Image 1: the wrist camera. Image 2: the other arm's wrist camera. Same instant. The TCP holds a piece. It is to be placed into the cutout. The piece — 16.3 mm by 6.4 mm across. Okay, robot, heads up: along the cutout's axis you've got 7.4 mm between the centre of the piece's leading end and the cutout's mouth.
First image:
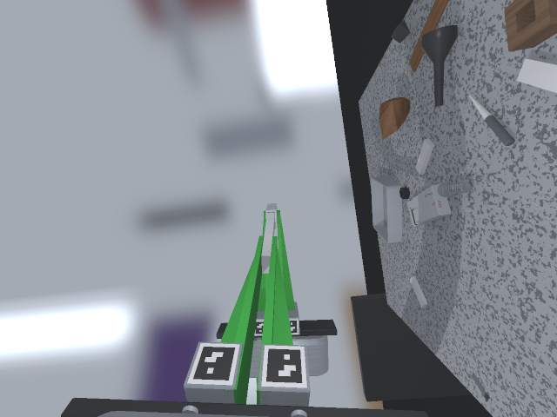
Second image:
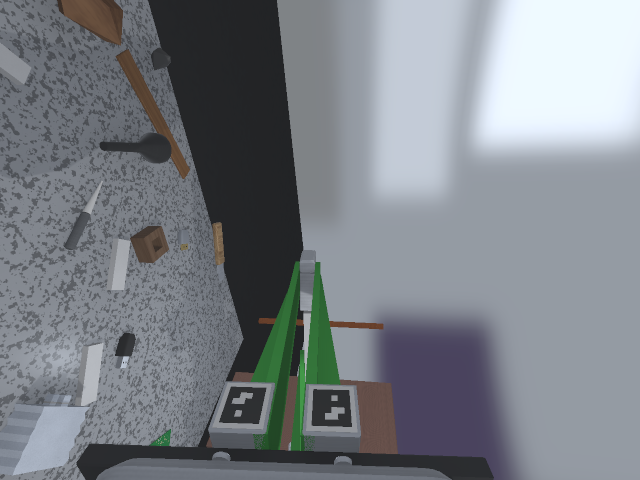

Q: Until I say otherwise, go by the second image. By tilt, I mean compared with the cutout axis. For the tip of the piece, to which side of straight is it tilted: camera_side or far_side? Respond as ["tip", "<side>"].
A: ["tip", "far_side"]
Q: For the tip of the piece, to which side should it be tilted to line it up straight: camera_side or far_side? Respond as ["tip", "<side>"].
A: ["tip", "camera_side"]
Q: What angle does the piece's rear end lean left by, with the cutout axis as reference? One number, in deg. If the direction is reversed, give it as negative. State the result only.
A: -2
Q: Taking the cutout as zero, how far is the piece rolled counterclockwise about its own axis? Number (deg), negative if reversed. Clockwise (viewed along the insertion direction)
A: -3
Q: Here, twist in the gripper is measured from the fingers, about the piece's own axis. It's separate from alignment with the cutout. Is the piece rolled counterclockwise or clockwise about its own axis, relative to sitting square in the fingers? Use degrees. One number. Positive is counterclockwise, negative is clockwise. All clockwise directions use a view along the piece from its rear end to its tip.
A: 0
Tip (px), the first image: (271, 220)
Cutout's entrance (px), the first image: (271, 220)
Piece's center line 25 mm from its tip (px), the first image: (269, 238)
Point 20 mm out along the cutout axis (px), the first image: (270, 226)
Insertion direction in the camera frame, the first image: [0.00, -0.18, 0.98]
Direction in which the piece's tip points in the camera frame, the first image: [0.04, -0.52, 0.86]
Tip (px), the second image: (308, 310)
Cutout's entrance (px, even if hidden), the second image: (308, 303)
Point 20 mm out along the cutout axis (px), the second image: (308, 327)
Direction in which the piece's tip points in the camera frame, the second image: [-0.03, -1.00, 0.03]
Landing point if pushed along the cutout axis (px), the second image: (308, 301)
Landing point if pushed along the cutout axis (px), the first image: (271, 218)
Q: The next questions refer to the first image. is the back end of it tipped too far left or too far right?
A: left
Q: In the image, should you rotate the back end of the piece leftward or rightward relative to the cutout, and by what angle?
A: Rightward, 2°
